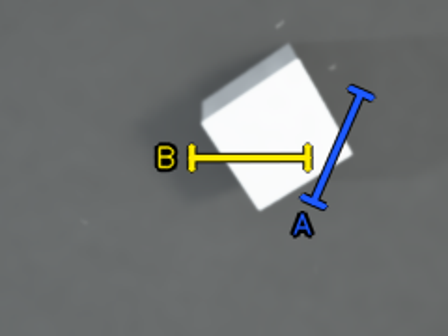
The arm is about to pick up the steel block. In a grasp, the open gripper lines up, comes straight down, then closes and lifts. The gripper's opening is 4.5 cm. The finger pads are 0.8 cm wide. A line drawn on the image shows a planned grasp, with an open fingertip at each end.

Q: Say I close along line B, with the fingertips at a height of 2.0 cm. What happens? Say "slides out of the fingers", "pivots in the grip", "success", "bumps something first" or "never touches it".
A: bumps something first
